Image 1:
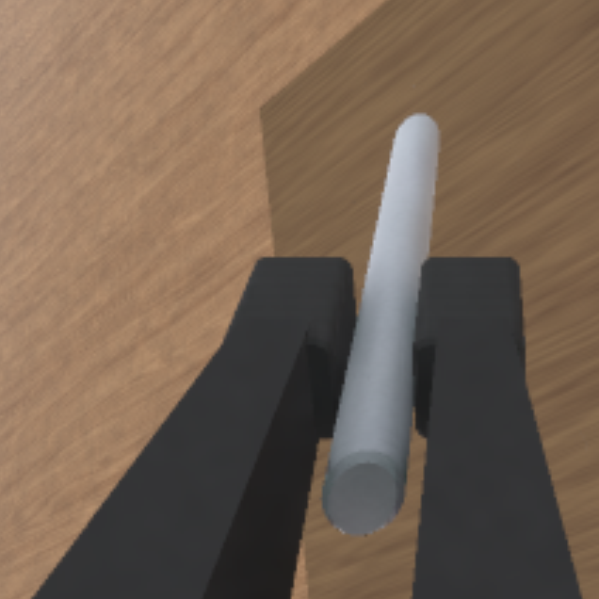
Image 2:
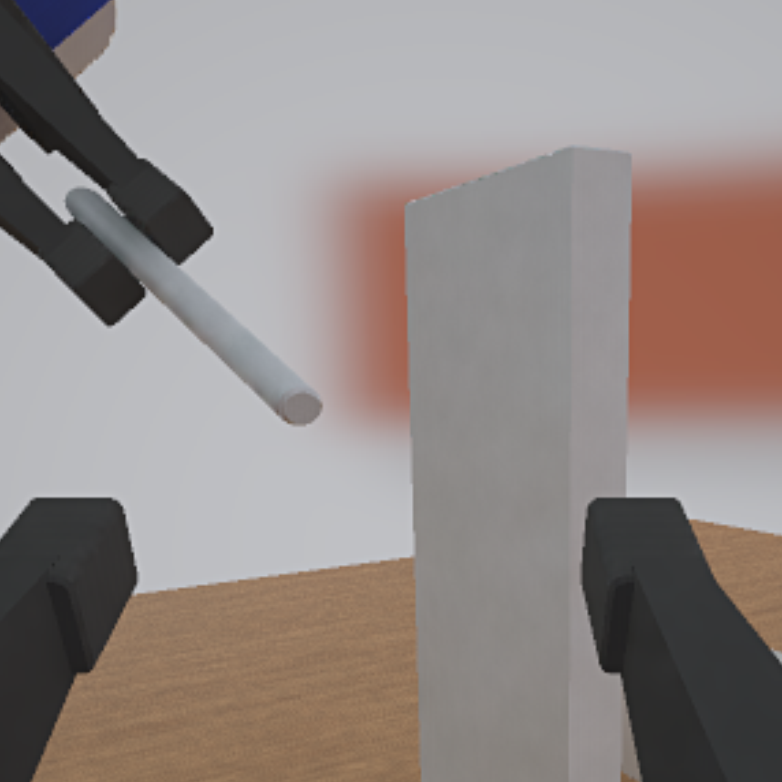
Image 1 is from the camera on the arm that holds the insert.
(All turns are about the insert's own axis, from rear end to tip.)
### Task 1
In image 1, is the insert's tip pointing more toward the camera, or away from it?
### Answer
away
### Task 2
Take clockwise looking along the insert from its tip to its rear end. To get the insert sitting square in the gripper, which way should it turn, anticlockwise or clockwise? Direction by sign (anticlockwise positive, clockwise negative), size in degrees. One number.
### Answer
-17.3
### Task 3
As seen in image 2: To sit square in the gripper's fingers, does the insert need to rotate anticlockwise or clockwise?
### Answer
clockwise
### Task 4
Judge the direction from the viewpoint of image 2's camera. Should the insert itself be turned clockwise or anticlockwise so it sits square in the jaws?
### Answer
clockwise
